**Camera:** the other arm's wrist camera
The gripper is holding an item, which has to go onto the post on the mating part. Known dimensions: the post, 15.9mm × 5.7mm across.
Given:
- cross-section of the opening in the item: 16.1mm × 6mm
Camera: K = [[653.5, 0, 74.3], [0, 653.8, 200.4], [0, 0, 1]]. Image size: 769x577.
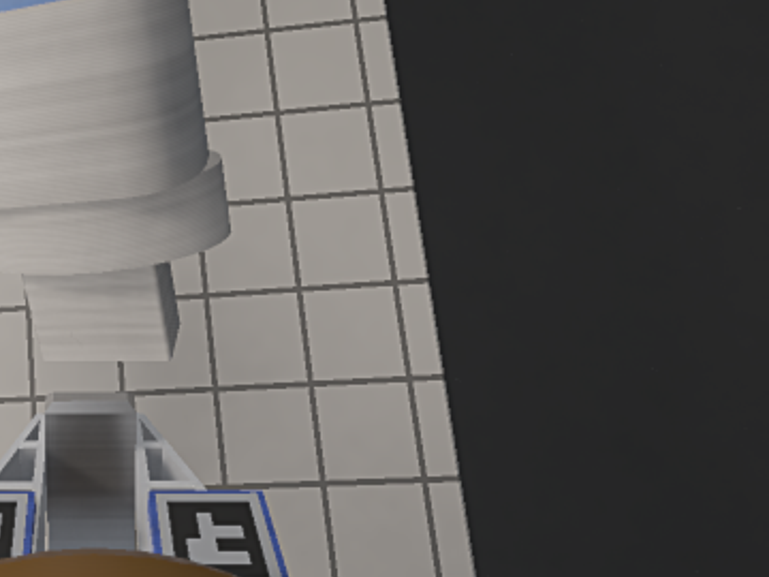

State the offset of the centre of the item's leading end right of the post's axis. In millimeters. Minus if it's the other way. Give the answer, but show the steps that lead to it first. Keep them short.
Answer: Leading end at [112, 342], post at [90, 396]
Gap along the axis ≈ 13.2 mm
Pushed straight on, it lands at [112, 413]
Its miss has a component of 22.1 px right
Scale that way ≈ 5.83 px/mm
Offset = 22.1 / 5.83 = 3.8 mm
Answer: 3.8
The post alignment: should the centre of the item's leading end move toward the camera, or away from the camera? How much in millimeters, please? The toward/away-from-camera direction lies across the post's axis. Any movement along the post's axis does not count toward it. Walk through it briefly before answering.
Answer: Leading end at [112, 342], post at [90, 396]
Gap along the axis ≈ 13.2 mm
Pushed straight on, it lands at [112, 413]
Its miss has a component of 16.6 px toward the camera
Scale that way ≈ 3.3 px/mm
Offset = 16.6 / 3.3 = 5.0 mm
Answer: 5.0 mm away
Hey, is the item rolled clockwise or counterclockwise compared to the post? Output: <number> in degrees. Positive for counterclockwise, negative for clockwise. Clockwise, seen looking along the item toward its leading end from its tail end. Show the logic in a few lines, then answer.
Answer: Across its leading end, its midline runs from [52, 342] to [176, 341]
Matched to the post, that would run from [49, 353] to [176, 331]
So it's rolled about 16° clockwise
Answer: -16
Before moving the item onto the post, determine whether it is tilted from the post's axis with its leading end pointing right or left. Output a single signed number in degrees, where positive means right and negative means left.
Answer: 10
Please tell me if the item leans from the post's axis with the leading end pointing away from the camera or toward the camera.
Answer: Away
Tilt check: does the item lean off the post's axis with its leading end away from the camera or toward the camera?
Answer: Away
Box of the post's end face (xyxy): [52, 391, 127, 401]
